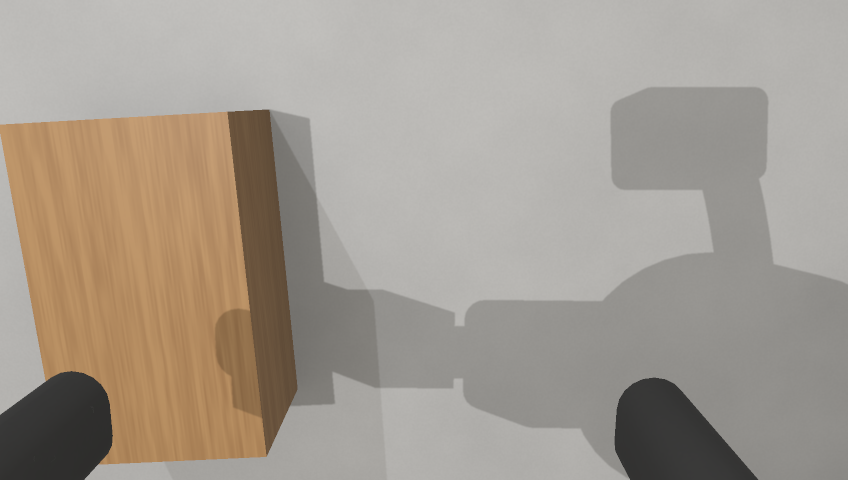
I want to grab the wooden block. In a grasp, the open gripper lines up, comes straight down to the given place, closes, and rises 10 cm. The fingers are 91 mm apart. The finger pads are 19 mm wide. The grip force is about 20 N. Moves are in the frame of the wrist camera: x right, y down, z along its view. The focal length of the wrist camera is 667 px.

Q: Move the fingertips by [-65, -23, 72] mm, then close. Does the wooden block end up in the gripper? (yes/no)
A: yes

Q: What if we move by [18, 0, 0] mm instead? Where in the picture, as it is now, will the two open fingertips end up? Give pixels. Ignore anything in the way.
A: [213, 414] and [710, 420]

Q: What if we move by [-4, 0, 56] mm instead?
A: [196, 360] and [537, 363]

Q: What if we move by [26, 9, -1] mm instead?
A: [256, 465] and [758, 471]

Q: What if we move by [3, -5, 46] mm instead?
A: [213, 346] and [573, 349]
